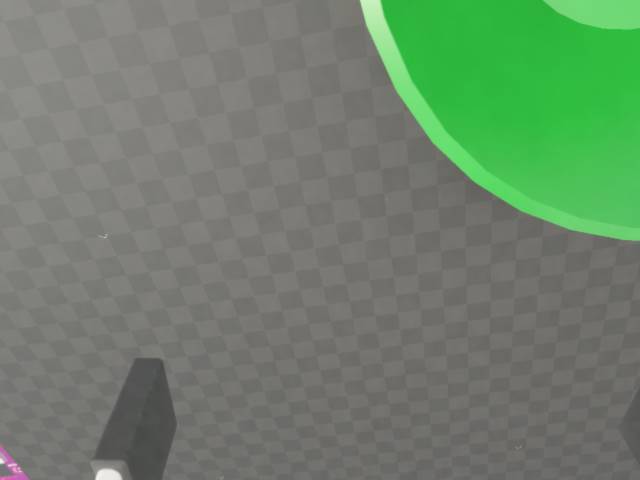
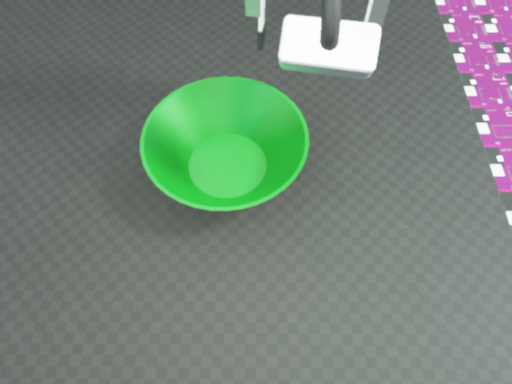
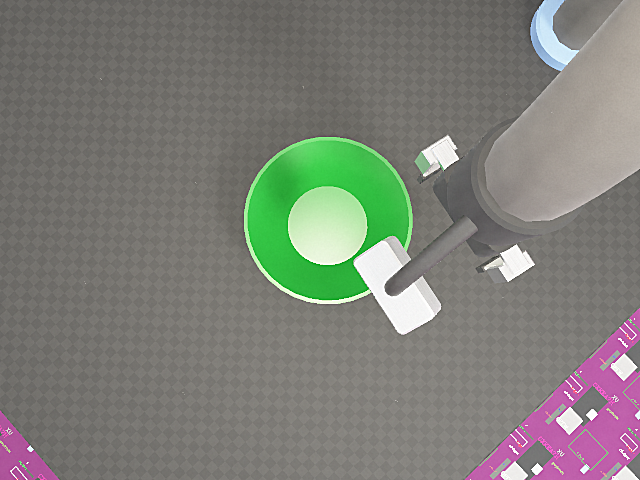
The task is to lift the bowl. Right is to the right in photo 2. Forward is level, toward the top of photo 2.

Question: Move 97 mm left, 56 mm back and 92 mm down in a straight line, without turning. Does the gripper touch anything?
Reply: Yes.
